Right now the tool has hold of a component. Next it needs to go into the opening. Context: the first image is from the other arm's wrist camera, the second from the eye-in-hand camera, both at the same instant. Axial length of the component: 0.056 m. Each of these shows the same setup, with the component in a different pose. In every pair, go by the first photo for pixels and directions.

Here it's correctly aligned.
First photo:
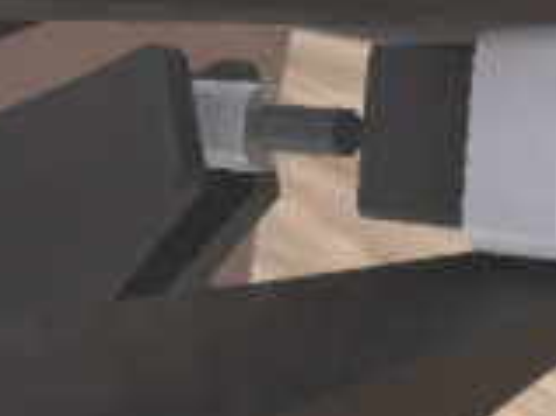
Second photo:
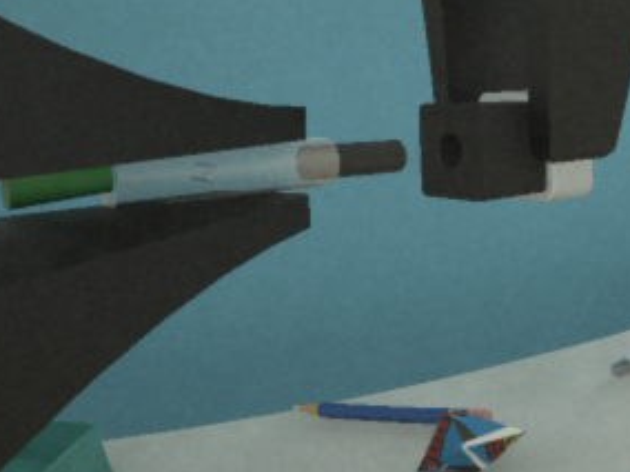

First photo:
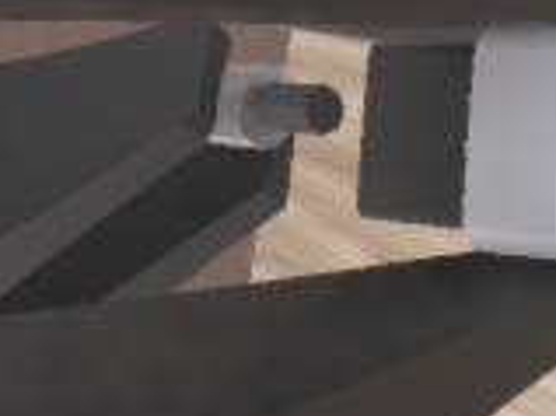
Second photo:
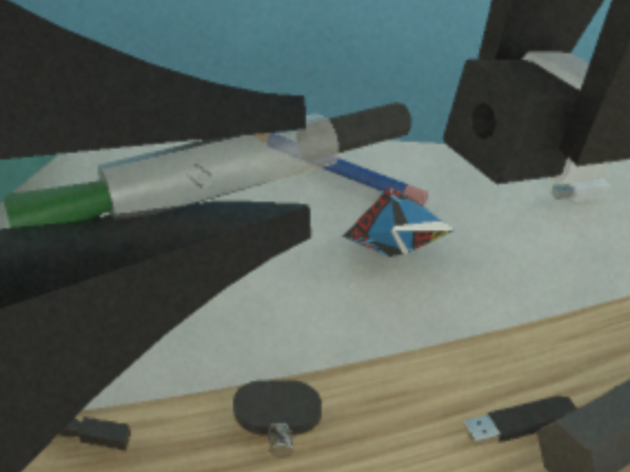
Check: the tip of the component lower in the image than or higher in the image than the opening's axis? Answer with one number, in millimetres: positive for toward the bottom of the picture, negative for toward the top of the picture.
-2
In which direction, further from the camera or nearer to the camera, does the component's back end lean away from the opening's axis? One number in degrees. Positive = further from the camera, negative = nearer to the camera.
12

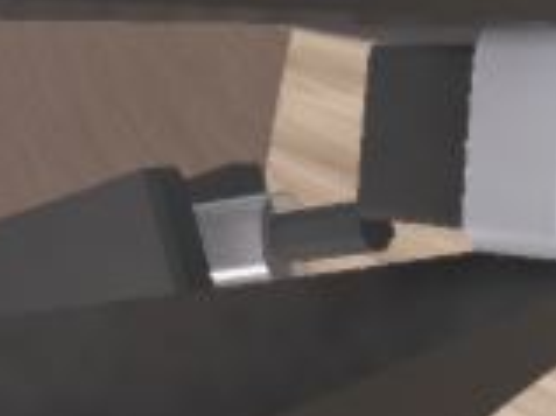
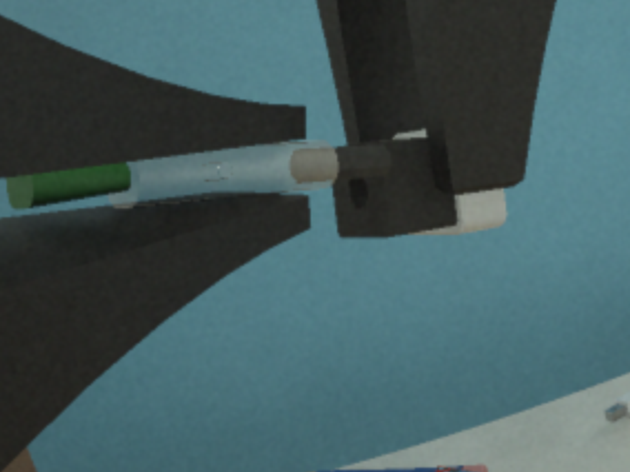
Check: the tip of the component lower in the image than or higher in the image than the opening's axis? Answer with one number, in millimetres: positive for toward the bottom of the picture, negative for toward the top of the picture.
8
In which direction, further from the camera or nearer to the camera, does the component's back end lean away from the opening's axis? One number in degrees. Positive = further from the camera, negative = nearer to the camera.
-1
